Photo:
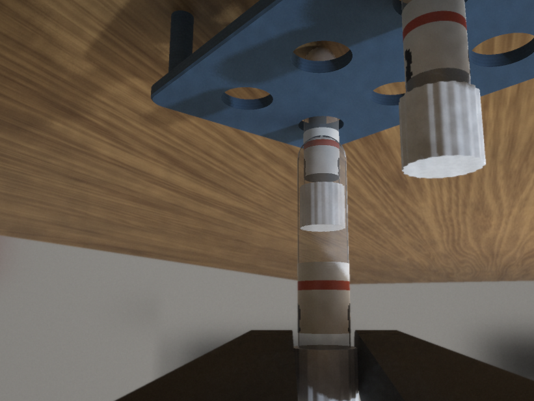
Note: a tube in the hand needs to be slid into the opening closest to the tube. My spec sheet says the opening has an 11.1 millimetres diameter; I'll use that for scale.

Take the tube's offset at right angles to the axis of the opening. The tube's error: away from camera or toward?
Away from the camera.
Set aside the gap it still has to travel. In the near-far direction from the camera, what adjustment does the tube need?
Move it nearer the camera.
